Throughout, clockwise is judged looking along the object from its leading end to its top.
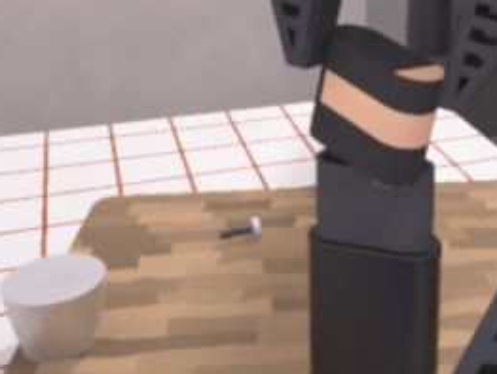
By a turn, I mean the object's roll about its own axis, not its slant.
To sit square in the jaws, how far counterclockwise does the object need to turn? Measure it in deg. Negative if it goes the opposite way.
-28
